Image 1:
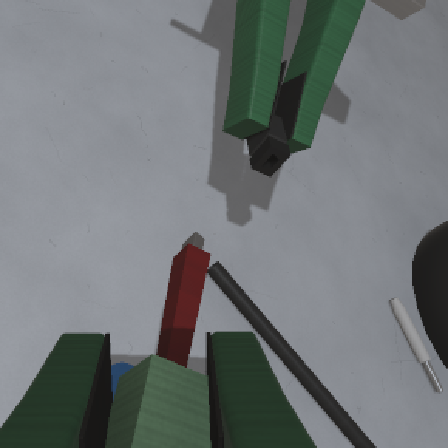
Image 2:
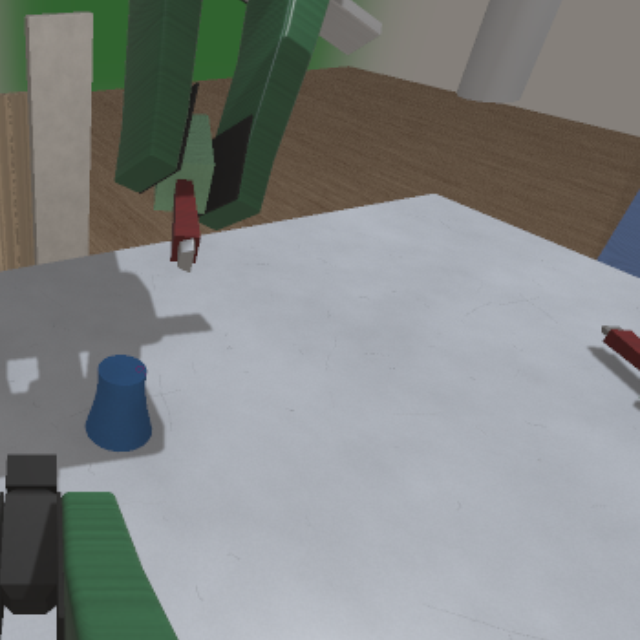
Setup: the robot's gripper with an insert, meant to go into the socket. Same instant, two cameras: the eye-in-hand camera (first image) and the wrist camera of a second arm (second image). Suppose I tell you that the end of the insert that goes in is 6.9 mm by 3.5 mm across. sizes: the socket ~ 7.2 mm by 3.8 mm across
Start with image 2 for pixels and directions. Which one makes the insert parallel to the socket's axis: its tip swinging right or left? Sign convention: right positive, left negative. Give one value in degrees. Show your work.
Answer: Tip at (185, 261)
50 mm back along its center line: (182, 166)
If it were straight, that would be at (160, 149)
The difference has a component of 21.9 px right
At about 3.32 px/mm, that's 21.9 / 3.32 = 6.6 mm
Its tail end leans asin(6.6 / 50) = 8° that way, so its tip points left
Answer: 8

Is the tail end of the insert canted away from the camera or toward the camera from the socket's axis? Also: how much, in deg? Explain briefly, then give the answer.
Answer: Tip at (185, 261)
50 mm back along its center line: (182, 166)
If it were straight, that would be at (160, 149)
The difference has a component of 17.8 px away from the camera
At about 2.84 px/mm, that's 17.8 / 2.84 = 6.3 mm
Its tail end leans asin(6.3 / 50) = 7° that way, so its tip points toward the camera
Answer: away, 7°
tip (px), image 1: (194, 240)
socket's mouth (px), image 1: (270, 162)
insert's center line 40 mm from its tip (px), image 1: (164, 397)
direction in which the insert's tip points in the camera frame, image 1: [0.16, -0.73, 0.67]
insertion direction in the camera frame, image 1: [-0.02, -0.72, 0.69]
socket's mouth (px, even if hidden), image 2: (32, 470)
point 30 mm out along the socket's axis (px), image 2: (35, 347)
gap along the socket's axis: 53.7 mm
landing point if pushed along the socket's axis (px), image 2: (230, 459)
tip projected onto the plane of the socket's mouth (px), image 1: (189, 114)
